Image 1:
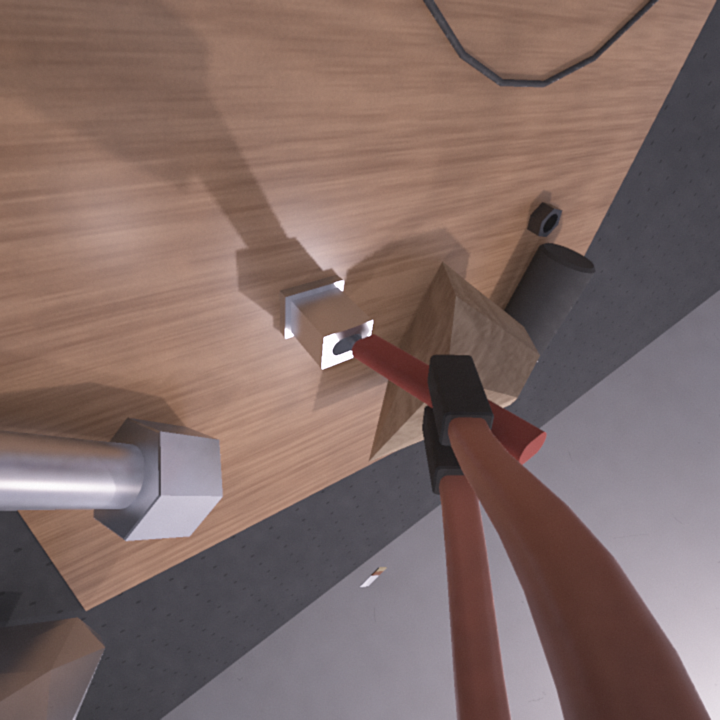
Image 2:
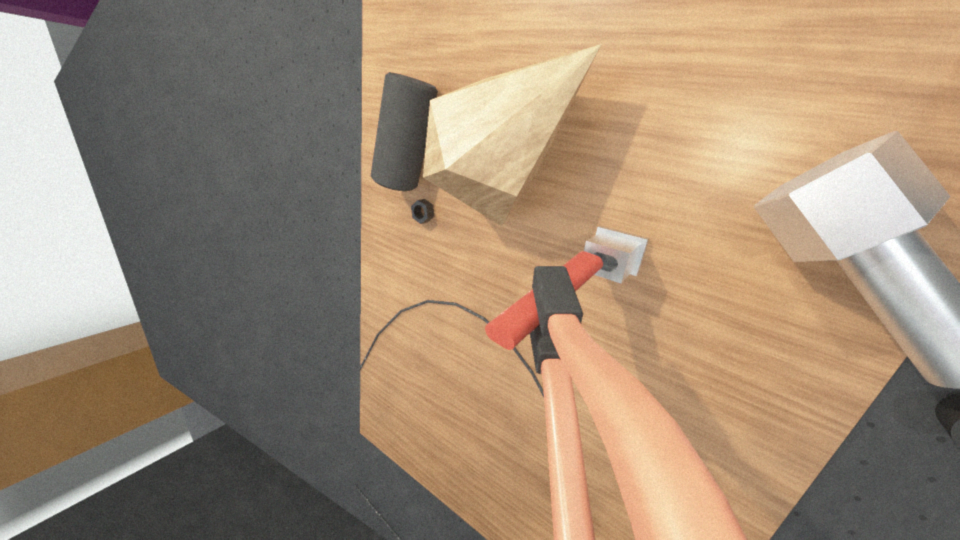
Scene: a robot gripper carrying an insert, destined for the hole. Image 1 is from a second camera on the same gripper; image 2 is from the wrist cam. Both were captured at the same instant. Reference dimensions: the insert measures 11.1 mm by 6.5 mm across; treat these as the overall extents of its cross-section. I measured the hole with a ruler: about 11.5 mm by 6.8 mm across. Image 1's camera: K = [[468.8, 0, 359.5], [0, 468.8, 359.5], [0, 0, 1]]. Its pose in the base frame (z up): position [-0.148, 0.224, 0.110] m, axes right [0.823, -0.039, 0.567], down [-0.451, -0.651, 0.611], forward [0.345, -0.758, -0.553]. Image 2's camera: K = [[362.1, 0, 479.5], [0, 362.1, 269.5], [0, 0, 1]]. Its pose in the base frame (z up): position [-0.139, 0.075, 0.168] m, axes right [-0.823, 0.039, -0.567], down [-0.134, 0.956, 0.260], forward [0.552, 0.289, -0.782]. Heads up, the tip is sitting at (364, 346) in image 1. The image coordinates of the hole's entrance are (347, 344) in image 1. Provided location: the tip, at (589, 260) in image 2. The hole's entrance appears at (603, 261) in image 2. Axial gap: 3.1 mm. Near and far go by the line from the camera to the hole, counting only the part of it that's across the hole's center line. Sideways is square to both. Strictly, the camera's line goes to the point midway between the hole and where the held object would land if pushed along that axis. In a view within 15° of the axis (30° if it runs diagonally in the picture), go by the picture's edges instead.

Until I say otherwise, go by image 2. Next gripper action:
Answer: Tilt the insert's back end 7.1° right and 10.5° up in the image, pivoting on its tip. Move the insert 4.6 mm right and 0.5 mm down in the image. Then guide it straight in.
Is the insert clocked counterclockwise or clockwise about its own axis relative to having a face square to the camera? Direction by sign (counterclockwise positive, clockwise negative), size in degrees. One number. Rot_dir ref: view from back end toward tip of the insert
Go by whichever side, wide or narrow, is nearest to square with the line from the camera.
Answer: 31.8
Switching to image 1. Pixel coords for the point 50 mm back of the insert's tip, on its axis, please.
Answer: (499, 428)
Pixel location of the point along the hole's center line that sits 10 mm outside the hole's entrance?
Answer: (365, 364)
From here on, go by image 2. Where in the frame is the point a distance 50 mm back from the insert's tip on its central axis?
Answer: (517, 321)
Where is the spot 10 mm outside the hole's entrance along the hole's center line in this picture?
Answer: (595, 268)
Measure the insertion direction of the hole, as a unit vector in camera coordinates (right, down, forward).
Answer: [0.57, -0.26, 0.78]
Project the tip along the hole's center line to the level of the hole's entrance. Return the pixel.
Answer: (592, 258)
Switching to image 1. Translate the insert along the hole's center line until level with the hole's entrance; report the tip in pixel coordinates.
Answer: (359, 340)
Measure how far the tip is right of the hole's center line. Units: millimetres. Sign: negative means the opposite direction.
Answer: 3.8
